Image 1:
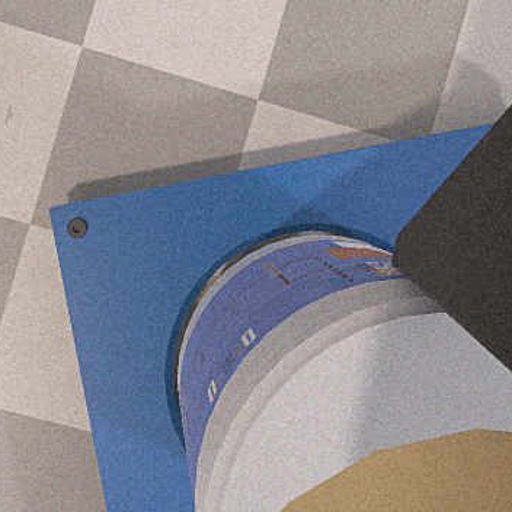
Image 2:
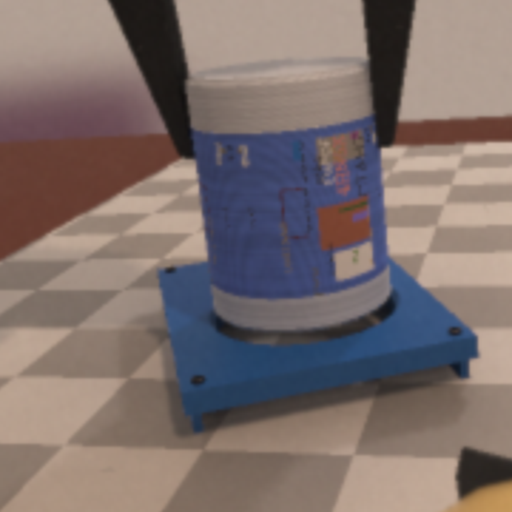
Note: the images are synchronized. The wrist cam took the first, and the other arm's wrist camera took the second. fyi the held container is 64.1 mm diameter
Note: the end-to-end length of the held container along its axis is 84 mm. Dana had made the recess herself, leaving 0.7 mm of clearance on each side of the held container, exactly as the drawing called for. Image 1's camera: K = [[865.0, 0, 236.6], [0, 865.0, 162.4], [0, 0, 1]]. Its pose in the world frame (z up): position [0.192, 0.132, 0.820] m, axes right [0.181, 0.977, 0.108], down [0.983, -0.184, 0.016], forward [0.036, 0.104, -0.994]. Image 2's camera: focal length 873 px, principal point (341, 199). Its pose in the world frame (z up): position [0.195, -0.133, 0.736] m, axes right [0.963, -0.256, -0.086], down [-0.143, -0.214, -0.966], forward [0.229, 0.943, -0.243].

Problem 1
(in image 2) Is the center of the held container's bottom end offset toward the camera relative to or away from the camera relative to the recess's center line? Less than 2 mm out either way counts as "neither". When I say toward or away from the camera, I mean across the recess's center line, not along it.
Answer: neither
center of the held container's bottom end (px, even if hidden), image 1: (316, 372)
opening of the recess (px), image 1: (314, 371)
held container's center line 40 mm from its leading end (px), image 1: (359, 428)
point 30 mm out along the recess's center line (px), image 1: (343, 410)
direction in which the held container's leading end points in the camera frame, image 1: [-0.11, -0.02, 0.99]
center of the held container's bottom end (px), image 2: (303, 300)
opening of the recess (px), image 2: (304, 305)
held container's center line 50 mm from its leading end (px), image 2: (289, 165)
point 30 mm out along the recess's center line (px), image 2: (296, 226)
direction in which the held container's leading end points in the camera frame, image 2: [0.08, 0.97, 0.24]
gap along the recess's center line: 2 mm
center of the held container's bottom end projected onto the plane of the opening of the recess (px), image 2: (303, 305)
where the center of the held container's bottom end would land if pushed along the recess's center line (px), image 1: (314, 370)
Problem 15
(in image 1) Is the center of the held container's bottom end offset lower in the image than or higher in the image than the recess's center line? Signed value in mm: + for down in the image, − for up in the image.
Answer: 0
